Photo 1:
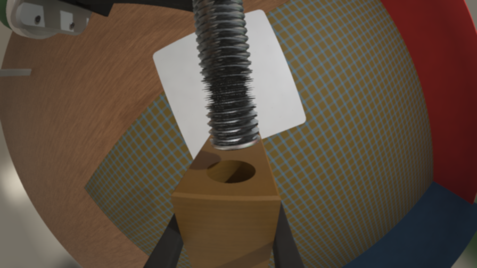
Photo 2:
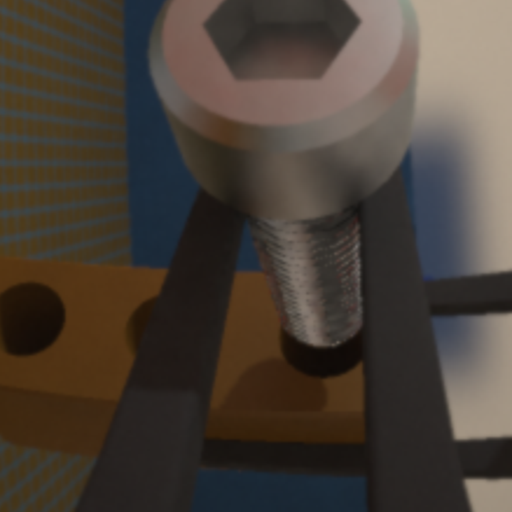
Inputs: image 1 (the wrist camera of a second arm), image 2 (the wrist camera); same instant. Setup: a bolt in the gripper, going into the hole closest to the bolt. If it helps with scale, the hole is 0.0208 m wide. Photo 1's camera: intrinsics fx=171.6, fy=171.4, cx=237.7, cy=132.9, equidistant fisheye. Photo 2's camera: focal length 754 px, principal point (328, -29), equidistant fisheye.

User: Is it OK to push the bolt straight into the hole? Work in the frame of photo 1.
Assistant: Not yet. Tilt the bolt's rear end 7.0 degrees right, pivoting on its tip. Shift the bolt 2 mm left. Then push it straight in.
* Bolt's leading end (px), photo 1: (235, 142)
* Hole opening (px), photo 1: (230, 170)
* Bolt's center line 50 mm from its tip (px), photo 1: (219, 17)
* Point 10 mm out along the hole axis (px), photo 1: (230, 147)
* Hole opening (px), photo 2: (324, 336)
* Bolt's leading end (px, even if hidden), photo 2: (322, 305)
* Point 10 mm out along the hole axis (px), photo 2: (323, 318)
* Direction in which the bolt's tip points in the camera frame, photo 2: [0.04, 0.70, 0.71]
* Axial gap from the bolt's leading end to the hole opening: 12 mm
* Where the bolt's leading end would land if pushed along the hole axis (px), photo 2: (324, 328)
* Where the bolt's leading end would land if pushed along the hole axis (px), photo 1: (235, 170)
